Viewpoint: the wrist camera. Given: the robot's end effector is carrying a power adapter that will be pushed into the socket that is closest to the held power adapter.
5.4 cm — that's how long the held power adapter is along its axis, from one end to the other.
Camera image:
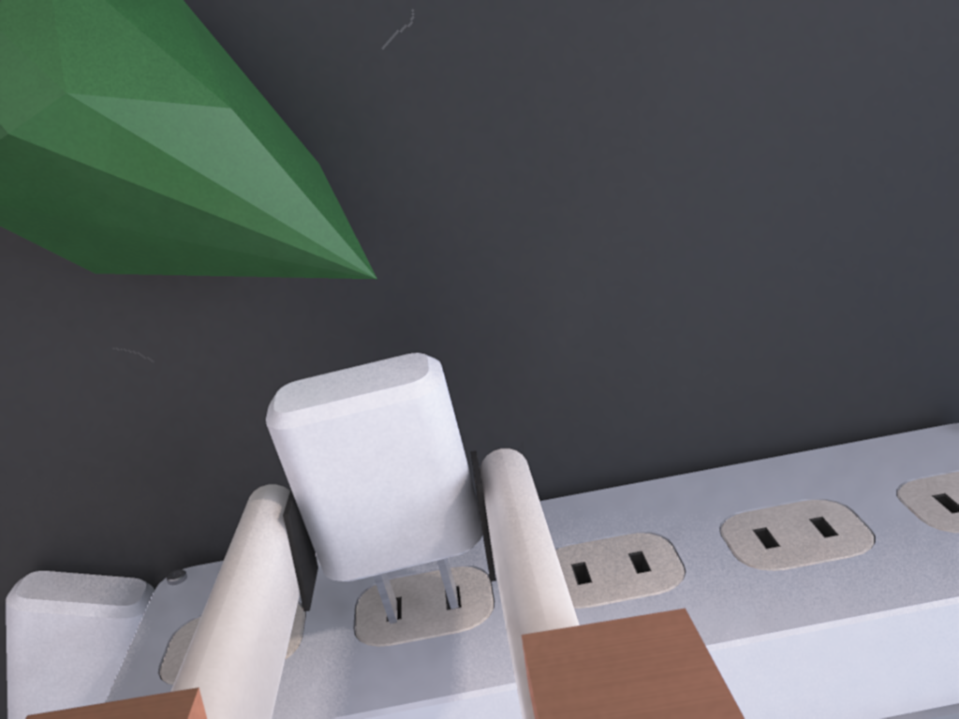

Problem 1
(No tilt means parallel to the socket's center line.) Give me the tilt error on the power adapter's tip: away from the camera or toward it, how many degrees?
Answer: Away from the camera, 6°
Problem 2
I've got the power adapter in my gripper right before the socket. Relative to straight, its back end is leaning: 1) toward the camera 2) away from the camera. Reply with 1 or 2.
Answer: 1
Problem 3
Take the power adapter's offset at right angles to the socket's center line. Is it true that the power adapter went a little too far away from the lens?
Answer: No
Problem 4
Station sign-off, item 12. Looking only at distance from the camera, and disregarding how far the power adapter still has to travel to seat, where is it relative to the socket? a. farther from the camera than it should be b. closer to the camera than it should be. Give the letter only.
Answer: b
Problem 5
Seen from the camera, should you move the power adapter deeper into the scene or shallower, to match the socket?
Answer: Deeper
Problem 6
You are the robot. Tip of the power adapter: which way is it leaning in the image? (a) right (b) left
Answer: a
